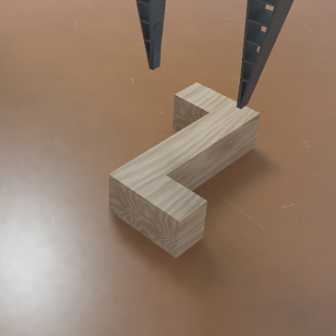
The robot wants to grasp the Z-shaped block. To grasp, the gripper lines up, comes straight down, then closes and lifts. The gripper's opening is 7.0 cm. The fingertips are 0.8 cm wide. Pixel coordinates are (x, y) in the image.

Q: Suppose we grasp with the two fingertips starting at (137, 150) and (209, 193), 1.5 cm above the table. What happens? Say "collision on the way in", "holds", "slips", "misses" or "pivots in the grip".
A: holds
